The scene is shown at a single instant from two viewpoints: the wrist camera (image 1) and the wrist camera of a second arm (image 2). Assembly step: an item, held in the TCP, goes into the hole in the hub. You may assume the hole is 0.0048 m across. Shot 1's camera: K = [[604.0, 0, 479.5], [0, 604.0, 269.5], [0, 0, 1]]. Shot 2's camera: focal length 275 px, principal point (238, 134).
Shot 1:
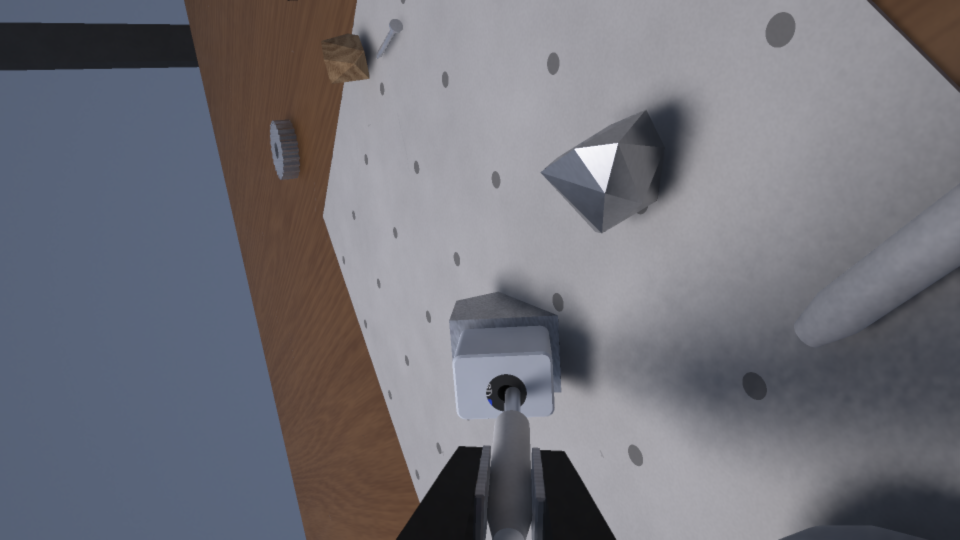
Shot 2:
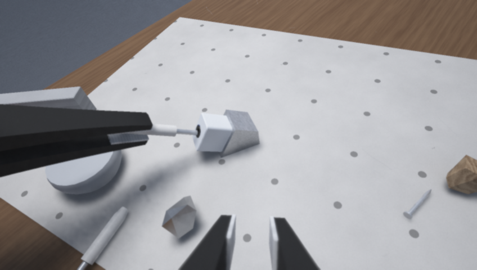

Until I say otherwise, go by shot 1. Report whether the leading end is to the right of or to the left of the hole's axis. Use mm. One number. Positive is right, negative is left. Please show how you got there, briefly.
Leading end at (512, 392), hole at (506, 393)
Gap along the axis ≈ 0.2 mm
Pushed straight in, it lands at (512, 392)
Its miss has a component of 6.4 px right
Scale that way ≈ 3.79 px/mm
Offset = 6.4 / 3.79 = 1.7 mm
Answer: 1.7
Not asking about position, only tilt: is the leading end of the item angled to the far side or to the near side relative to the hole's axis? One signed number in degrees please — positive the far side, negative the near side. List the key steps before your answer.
Leading end at (512, 392)
50 mm back along its center line: (509, 511)
If it were straight, that would be at (509, 509)
The difference has a component of 1.9 px to the far side
At about 4.78 px/mm, that's 1.9 / 4.78 = 0.4 mm
Its tail end leans asin(0.4 / 50) = 0° that way
Answer: 0
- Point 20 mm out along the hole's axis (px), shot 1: (504, 430)
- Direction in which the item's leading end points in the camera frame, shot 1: [0.06, -0.24, 0.97]
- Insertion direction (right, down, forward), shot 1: [0.07, -0.23, 0.97]
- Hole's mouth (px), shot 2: (198, 131)
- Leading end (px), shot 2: (197, 132)
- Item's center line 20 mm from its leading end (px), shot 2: (172, 130)
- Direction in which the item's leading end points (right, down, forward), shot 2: [0.86, 0.07, 0.50]
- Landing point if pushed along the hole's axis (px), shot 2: (197, 132)
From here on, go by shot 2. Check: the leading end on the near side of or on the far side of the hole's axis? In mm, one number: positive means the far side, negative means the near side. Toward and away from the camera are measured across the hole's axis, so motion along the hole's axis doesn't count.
1.1
